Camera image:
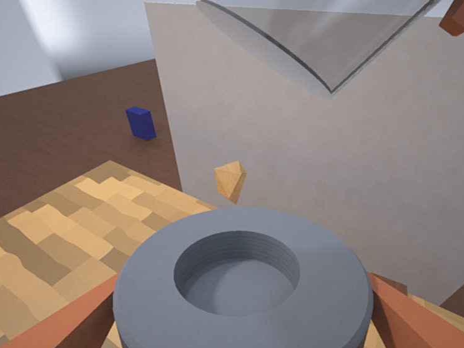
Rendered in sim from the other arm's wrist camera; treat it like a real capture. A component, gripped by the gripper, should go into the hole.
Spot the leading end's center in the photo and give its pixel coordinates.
[266, 56]

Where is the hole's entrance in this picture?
[237, 263]

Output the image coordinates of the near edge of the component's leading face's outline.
[272, 43]

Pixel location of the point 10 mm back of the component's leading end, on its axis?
[285, 23]

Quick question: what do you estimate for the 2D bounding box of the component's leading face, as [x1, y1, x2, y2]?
[195, 0, 332, 99]

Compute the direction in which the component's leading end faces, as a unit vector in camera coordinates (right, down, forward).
[-0.52, 0.78, 0.34]

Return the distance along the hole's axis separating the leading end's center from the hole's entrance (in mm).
79 mm

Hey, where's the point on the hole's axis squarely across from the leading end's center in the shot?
[235, 56]

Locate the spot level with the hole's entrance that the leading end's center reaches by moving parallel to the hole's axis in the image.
[260, 265]

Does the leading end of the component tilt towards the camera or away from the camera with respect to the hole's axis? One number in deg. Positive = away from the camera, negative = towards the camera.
2

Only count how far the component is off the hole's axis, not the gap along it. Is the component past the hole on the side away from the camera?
No

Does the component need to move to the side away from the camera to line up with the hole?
Yes

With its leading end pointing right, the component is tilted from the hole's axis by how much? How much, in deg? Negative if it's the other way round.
-31

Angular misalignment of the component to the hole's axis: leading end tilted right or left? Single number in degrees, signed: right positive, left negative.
-31
